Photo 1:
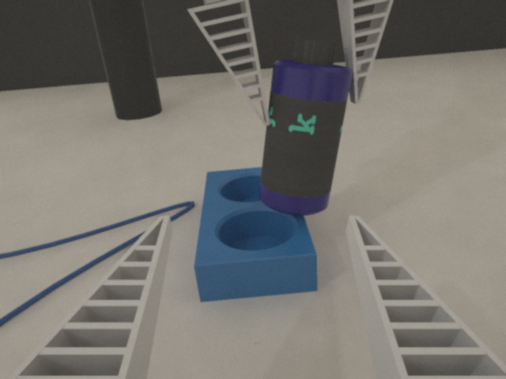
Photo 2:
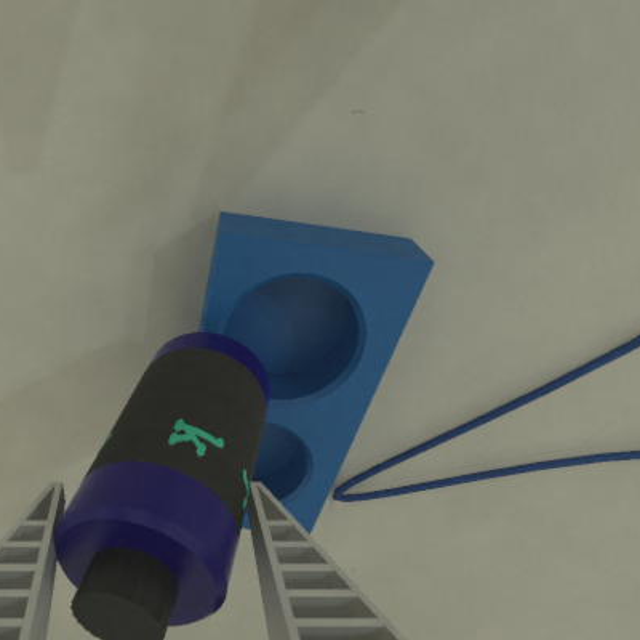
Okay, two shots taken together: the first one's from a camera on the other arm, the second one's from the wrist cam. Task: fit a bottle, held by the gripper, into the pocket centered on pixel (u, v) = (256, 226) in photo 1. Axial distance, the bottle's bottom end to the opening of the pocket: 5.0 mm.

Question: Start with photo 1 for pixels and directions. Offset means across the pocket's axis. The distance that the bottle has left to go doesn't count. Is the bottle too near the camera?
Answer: No
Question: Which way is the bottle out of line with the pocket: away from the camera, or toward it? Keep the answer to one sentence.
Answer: It is out of line away from the camera.
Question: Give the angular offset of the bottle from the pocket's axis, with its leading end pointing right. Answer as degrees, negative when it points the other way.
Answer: -10.0
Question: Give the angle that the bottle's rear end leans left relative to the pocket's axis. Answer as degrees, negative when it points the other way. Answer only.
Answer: -10.0
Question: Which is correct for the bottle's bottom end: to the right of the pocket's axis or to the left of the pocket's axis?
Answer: Right
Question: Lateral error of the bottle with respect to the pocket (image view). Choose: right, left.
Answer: Right
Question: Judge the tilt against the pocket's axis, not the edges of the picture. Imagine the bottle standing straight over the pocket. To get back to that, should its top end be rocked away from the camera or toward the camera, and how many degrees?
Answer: Toward the camera, 4.9 degrees.
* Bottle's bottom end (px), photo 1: [292, 201]
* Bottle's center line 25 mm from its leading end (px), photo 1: [298, 163]
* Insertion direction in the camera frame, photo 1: [0.08, 0.89, 0.44]
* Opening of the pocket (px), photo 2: [288, 346]
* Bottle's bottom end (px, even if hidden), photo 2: [208, 385]
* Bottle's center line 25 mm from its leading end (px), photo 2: [191, 429]
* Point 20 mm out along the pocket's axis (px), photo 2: [295, 376]
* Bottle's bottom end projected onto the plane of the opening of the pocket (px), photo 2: [208, 378]
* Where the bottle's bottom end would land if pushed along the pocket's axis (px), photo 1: [293, 209]
